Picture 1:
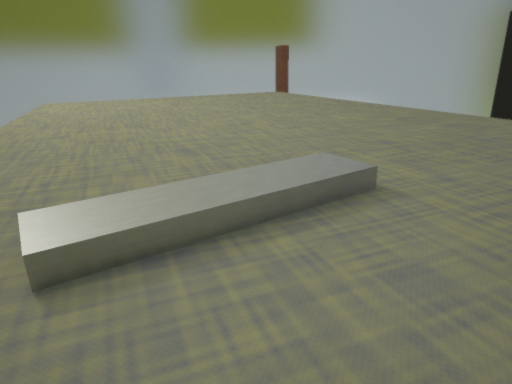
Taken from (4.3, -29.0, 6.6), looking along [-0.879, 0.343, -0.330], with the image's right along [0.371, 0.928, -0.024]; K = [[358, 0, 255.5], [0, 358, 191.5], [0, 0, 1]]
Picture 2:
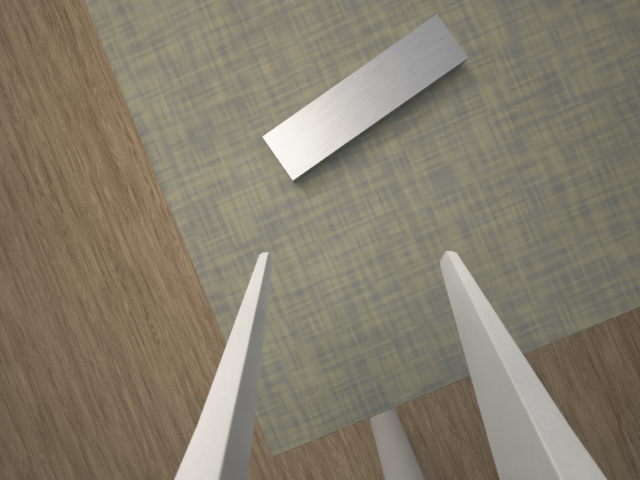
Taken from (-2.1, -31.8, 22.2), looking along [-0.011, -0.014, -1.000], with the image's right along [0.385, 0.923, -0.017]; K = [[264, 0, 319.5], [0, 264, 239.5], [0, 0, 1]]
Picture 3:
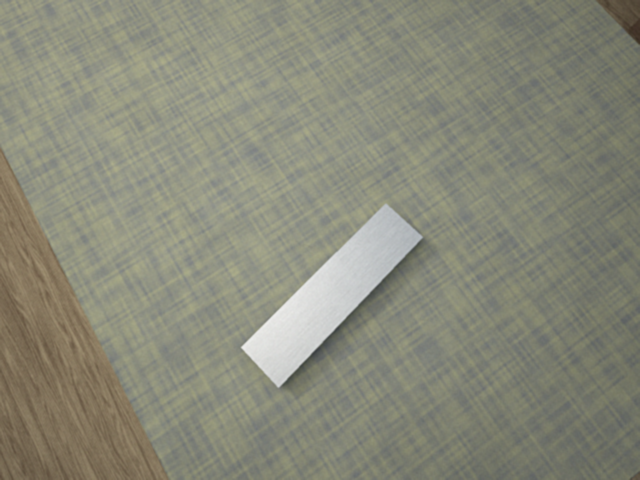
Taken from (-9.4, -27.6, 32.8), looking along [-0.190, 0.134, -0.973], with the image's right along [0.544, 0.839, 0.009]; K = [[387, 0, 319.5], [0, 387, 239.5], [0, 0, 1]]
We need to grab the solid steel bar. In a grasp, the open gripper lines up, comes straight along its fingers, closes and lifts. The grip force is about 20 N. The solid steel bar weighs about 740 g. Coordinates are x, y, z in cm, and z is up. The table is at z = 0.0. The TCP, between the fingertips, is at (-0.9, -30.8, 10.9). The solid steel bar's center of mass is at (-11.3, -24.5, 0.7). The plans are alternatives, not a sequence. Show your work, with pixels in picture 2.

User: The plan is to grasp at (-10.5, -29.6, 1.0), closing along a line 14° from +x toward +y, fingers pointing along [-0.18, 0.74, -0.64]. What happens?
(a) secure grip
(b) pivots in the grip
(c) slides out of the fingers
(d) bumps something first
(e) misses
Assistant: Open fingertips: (282, 98) and (336, 170)
Their height above the table: 1.0 cm
Way in: clear.
The fingers overlap it by 1.1 cm from their tips.
Width at the pads: 4.2 cm
Once gripped, the pads press on it head-on.
Weight: about 740 g
Center of mass: (363, 101)
That's more twist than the pads can resist.
Answer: b

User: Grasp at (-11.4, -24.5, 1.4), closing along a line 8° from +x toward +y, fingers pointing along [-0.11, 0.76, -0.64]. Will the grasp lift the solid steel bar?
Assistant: Open fingertips: (339, 56) and (387, 135)
Their height above the table: 1.4 cm
Way in: clear.
The fingers overlap it by 0.4 cm from their tips.
Width at the pads: 4.2 cm
Once gripped, the pads press on it about 5° from head-on.
Weight: about 740 g
Center of mass: (363, 101)
The pads can hold that.
Answer: Yes
